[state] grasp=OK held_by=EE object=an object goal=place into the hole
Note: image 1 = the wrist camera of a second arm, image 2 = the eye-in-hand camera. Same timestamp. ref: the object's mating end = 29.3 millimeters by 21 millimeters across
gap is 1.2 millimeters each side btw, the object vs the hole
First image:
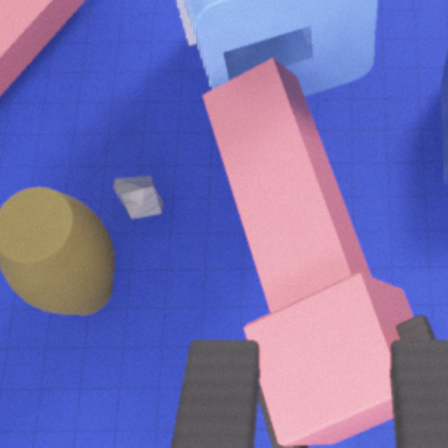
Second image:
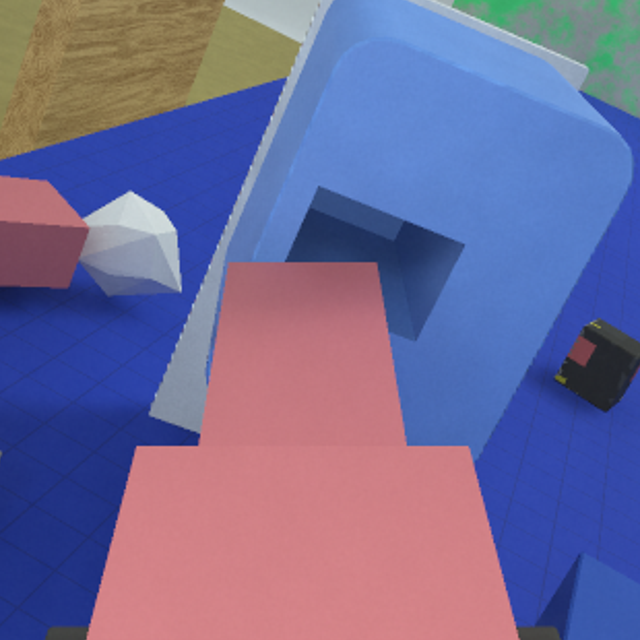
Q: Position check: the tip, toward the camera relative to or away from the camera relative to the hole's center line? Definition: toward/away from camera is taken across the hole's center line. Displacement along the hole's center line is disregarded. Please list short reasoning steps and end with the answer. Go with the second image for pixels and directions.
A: The second image: tip at (302, 310), hole at (368, 266)
The first image: tip at (250, 85), hole at (269, 55)
Let g be the gap along the axis, d the offset away from the second image's camera, and s the offset to the right in the second image
s ≈ -13.8 mm
In the second image it looks 6.9 mm out along the axis: 0.39 g + 0.92 d + 0.07 s = 6.9
In the first image it looks 8.1 mm out along the axis: 0.88 g + 0.44 d - 0.17 s = 8.1
Solving: g = 2.9 mm, d = 7.3 mm
=> Away

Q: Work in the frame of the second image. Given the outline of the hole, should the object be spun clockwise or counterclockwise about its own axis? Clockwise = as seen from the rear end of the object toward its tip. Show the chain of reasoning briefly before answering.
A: Across its tip, its midline runs from (229, 310) to (375, 310)
Matched to the hole, that would run from (234, 284) to (369, 335)
So it's rolled about 23° counterclockwise
=> Clockwise
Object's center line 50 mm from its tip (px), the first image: (293, 210)
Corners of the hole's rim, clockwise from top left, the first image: (222, 52), (311, 25), (312, 57), (229, 83)
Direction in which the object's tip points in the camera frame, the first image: [-0.33, -0.82, 0.48]
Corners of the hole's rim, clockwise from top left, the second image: (318, 185), (465, 244), (415, 342), (273, 287)
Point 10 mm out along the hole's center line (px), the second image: (371, 286)
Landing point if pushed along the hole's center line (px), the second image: (302, 304)
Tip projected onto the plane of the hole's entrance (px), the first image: (248, 79)
